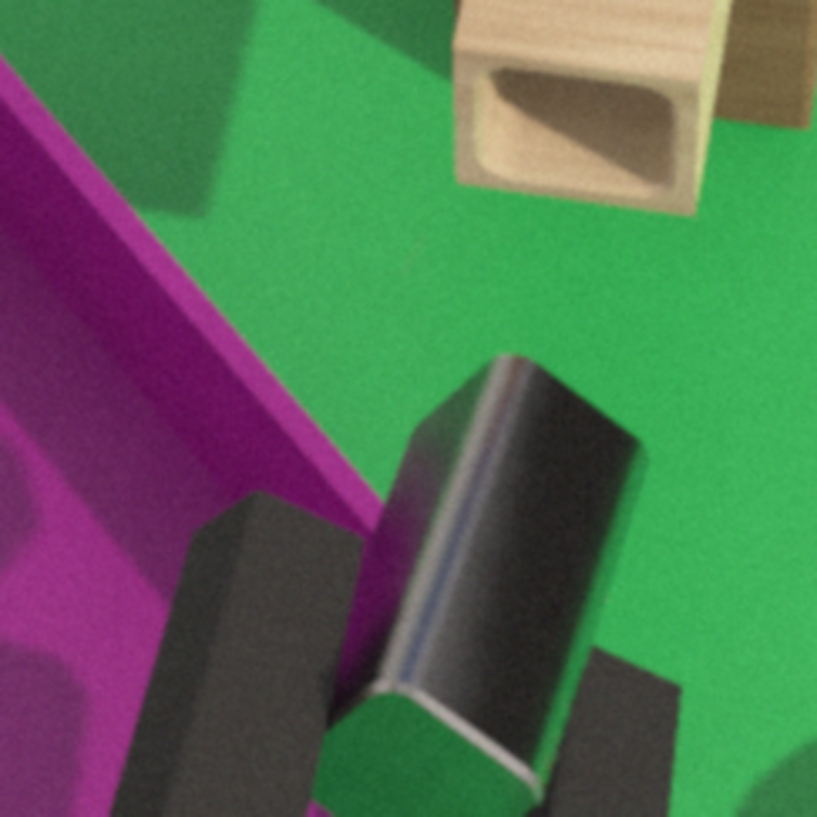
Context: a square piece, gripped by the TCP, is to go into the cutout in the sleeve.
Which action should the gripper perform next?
Tilt the square piece's tail end 6° to the right and 17° further from the camera, pivoting on its tip. Twist it 33° anticlockwise, as seen from its tail end. Shift the square piece 1.1 mm to the left and 1.6 mm further from the camera. Then guide it straight in.
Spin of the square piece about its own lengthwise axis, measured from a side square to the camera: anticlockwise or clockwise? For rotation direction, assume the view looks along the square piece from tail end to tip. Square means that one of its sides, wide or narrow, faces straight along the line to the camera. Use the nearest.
Clockwise
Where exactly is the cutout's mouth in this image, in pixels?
(575, 133)
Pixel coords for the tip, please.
(531, 445)
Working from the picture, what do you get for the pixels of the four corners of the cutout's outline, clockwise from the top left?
(480, 67), (671, 94), (668, 198), (482, 172)
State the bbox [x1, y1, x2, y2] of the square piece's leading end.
[406, 344, 657, 543]
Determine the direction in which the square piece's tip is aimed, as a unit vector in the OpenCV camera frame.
[0.24, -0.53, 0.81]
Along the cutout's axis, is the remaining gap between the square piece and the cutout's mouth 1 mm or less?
No
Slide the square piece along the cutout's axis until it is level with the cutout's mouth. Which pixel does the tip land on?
(591, 125)
